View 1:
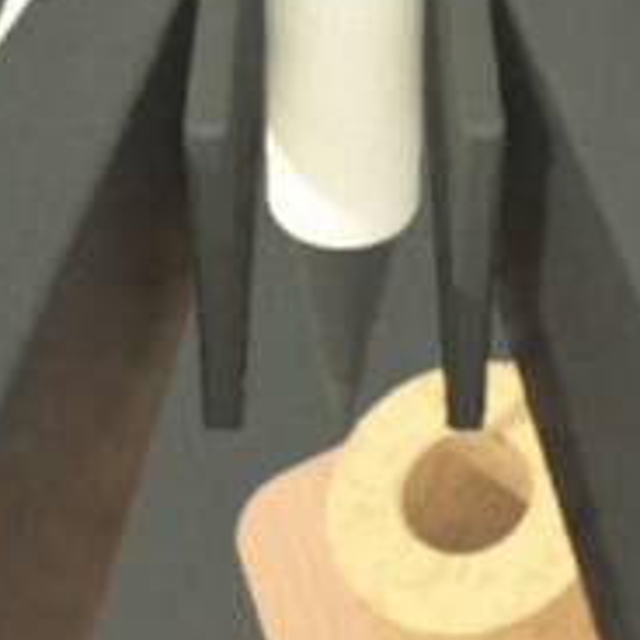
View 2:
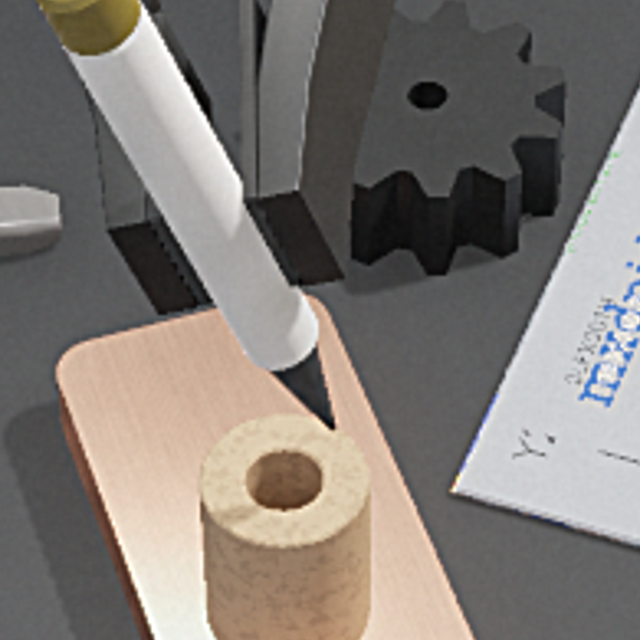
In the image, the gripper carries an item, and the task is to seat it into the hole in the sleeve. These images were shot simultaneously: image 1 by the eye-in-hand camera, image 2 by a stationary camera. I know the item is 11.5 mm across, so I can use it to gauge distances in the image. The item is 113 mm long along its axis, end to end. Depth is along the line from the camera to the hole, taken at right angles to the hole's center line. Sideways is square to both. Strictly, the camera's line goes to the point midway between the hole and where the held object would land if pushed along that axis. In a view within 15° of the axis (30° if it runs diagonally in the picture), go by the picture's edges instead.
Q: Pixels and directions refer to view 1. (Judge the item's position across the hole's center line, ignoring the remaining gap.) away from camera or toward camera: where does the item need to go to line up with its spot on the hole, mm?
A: toward camera, 3.0 mm

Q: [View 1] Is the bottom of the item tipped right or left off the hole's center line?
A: left

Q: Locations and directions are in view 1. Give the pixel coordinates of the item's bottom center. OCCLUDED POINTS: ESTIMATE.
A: (344, 421)

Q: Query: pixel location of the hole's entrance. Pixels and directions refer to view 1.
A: (465, 487)

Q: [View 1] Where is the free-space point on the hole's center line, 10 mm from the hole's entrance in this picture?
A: (437, 426)

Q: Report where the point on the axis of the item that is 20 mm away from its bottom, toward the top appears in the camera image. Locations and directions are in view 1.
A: (344, 249)

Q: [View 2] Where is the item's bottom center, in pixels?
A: (332, 427)

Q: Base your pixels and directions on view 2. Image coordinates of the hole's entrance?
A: (284, 478)

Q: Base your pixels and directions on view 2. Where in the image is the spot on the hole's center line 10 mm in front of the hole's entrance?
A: (283, 436)

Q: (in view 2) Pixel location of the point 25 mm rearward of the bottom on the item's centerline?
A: (282, 339)

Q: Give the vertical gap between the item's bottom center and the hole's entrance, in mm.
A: 12.5

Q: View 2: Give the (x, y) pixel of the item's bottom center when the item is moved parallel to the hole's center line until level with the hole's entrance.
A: (333, 480)

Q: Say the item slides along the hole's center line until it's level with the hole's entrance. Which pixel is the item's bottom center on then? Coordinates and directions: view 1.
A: (384, 497)
